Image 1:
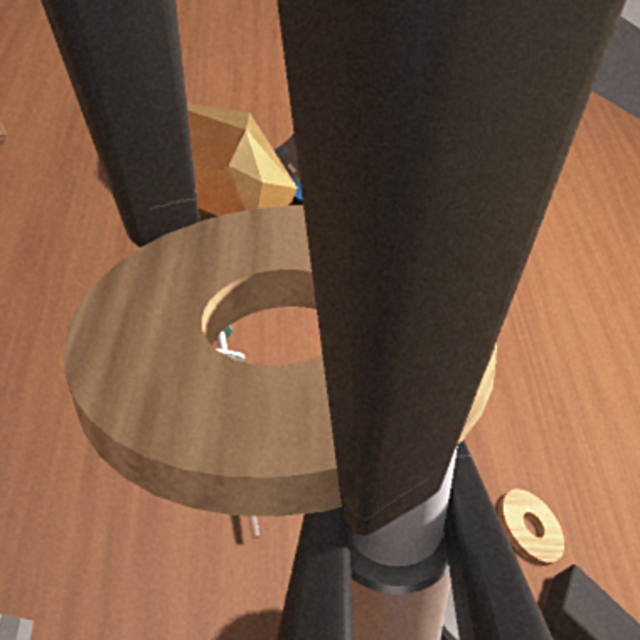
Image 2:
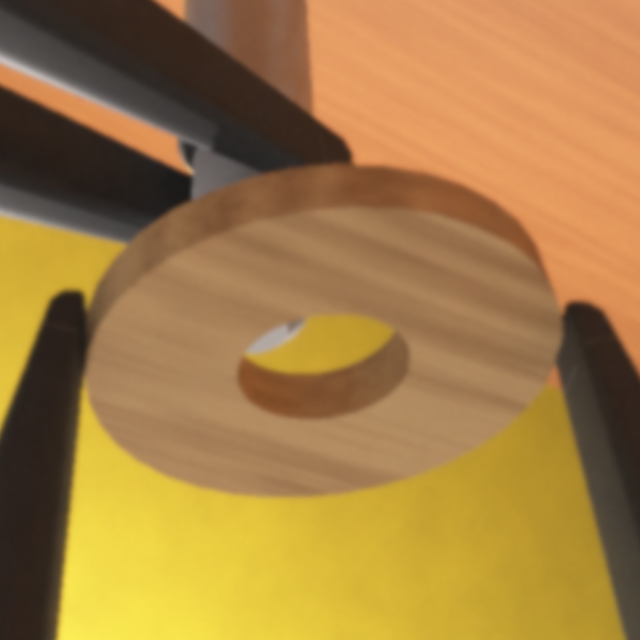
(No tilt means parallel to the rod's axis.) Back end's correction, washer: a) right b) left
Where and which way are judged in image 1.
a

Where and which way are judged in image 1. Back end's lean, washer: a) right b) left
b

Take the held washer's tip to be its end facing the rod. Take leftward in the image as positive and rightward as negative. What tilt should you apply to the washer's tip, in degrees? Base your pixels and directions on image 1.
4°

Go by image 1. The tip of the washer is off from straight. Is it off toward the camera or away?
toward

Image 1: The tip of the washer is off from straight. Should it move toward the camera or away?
away

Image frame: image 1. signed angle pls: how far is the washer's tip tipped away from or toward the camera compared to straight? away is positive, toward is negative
-4°

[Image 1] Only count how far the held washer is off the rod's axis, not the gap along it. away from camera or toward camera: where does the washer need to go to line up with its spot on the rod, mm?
away from camera, 2.2 mm

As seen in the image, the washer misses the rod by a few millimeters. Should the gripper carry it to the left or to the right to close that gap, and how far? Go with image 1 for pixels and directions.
To the right, 11.5 mm

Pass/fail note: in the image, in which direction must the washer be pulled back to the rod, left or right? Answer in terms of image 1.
Right

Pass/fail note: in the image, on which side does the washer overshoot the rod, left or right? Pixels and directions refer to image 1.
Left
